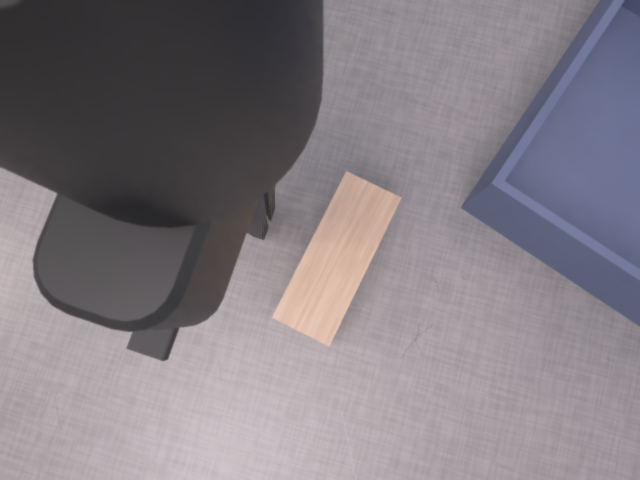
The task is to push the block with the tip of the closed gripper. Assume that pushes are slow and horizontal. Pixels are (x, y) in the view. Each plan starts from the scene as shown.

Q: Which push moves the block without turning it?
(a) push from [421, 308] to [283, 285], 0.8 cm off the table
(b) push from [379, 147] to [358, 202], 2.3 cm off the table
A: (b)

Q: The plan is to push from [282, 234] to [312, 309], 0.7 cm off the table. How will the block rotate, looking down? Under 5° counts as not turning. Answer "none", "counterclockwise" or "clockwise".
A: counterclockwise

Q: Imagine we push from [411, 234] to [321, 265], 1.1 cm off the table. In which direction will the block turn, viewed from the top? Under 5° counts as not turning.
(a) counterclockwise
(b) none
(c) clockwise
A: a

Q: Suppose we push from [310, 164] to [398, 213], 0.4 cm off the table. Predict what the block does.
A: It slides, and turns clockwise by about 40° (seen from above).

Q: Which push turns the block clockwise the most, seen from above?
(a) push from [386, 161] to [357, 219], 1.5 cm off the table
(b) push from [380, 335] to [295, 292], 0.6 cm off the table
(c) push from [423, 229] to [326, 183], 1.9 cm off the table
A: (b)

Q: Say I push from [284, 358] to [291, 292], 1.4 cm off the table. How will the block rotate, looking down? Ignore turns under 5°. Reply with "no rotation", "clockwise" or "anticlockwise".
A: clockwise

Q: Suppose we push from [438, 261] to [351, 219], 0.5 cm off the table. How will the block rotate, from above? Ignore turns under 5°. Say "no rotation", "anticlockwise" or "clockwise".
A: anticlockwise

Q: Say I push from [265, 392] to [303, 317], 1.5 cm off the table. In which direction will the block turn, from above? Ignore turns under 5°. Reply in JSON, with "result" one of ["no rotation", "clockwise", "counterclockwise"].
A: {"result": "no rotation"}

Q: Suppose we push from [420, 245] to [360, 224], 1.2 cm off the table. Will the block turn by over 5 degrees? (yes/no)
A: yes

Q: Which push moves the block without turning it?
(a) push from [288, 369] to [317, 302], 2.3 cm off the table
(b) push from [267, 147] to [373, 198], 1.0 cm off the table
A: (a)
